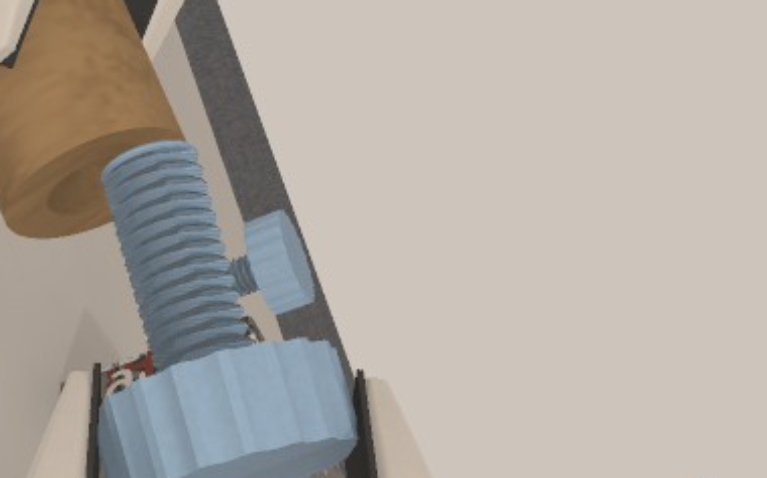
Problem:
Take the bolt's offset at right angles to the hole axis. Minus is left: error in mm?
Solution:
5.6 mm
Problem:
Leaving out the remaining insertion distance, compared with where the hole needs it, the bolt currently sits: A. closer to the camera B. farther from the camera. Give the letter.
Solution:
A
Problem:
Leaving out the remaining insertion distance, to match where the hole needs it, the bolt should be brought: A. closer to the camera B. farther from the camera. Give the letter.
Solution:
B
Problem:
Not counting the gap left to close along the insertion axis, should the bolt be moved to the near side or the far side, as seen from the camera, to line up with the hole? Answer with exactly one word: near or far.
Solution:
far
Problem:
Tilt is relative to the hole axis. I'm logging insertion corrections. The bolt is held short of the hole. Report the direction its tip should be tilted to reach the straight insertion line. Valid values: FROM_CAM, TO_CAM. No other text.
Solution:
FROM_CAM
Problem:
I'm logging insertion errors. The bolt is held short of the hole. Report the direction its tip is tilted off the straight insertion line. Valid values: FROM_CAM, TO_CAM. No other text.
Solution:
TO_CAM
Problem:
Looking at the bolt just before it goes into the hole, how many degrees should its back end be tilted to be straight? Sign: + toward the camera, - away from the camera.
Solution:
+2°
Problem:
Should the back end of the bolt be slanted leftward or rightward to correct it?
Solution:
It should be slanted rightward.
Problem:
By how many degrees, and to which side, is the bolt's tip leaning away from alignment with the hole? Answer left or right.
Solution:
7 degrees, right
